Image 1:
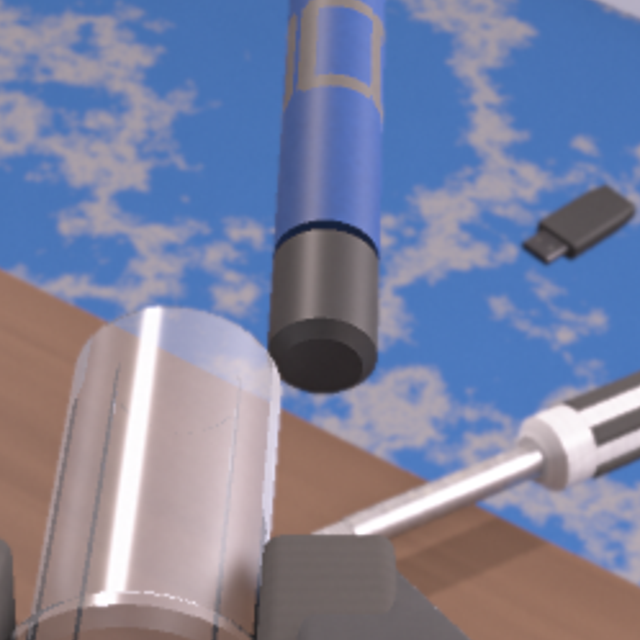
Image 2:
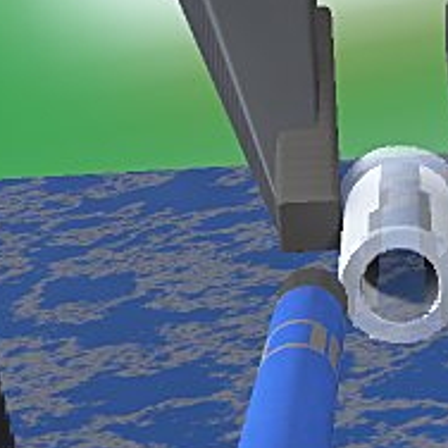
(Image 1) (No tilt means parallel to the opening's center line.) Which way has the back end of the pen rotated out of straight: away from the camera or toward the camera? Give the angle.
Toward the camera, 6°

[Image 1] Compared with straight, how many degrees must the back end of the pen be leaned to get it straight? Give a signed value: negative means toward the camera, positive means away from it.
+6°

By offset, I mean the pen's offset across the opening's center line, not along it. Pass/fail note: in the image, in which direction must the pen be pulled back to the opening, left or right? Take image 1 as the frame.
Left
